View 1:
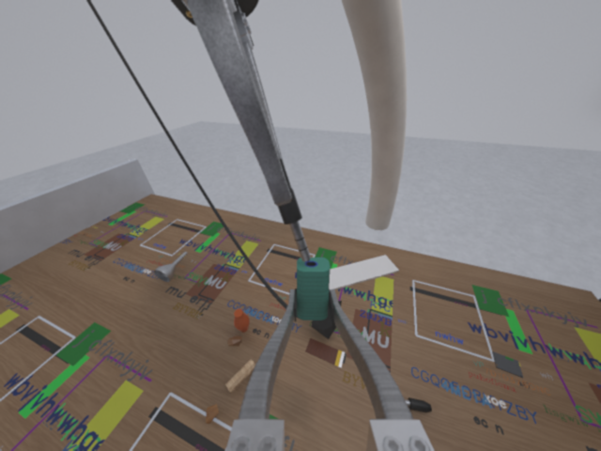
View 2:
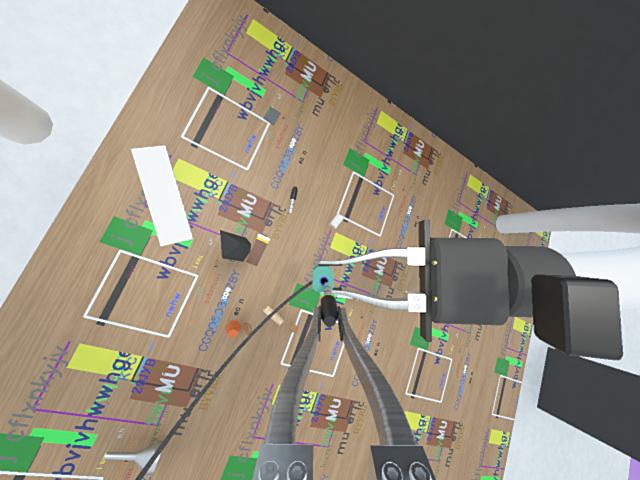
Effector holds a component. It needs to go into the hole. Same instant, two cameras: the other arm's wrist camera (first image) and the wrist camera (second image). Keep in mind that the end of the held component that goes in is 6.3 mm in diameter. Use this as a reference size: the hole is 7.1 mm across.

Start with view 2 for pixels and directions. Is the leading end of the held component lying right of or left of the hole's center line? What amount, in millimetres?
Right, 2.5 mm
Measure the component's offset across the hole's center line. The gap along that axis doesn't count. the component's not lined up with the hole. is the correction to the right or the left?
to the left
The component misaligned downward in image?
Yes
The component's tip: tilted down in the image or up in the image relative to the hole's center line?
Up
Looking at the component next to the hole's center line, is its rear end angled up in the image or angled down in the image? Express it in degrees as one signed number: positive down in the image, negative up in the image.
+18
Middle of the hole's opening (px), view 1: (311, 263)
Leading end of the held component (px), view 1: (306, 260)
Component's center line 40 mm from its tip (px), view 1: (288, 205)
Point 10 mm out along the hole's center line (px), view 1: (311, 251)
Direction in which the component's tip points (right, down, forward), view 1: [0.31, 0.90, 0.30]
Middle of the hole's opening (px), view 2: (324, 281)
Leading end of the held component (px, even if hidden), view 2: (327, 285)
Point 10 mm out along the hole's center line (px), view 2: (324, 282)
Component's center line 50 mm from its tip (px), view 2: (329, 316)
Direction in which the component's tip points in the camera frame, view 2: [0.00, -0.25, 0.97]
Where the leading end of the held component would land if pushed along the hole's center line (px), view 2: (326, 284)
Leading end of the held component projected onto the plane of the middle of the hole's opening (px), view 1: (306, 265)
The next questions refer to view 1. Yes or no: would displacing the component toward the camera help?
No
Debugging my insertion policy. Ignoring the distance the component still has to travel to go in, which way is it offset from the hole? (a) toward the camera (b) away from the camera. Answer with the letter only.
a
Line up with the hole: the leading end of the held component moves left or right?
Right
